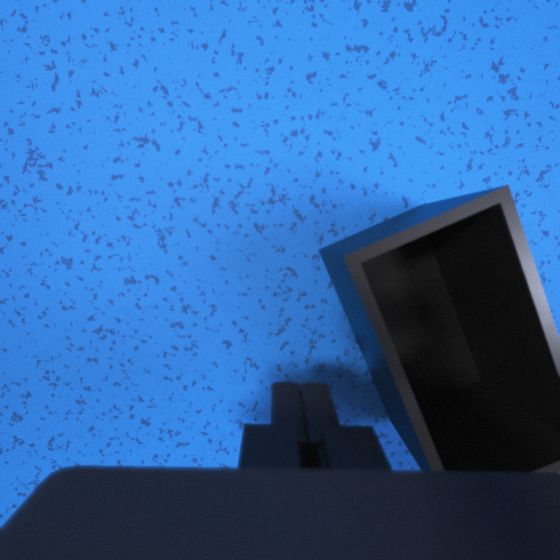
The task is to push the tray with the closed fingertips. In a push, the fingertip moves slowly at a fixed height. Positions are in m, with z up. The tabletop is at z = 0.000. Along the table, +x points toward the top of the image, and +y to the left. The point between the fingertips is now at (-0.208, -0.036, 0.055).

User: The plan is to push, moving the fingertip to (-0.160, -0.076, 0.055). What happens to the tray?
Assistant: It slides, and turns clockwise by about 35° (seen from above).
